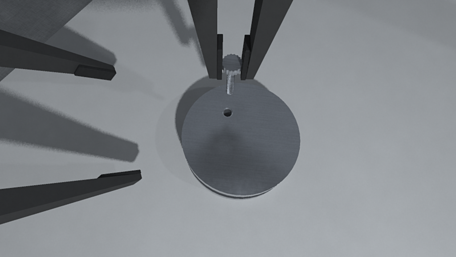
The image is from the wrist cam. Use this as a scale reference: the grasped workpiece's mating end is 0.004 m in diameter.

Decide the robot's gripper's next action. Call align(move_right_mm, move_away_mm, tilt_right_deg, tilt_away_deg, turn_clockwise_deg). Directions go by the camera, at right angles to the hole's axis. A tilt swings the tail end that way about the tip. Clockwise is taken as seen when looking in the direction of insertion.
align(0.0, 0.0, 0, 0, 0)
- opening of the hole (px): [227, 112]
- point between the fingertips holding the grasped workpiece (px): [231, 72]
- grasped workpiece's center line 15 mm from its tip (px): [230, 76]
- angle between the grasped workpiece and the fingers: 0°
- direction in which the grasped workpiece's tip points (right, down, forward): [-0.04, 0.37, 0.93]
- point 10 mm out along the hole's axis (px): [228, 105]
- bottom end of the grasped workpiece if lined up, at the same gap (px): [229, 91]
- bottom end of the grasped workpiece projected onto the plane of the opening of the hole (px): [227, 112]
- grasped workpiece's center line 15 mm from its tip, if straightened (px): [230, 76]
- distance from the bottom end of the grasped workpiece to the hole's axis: 0.0 mm
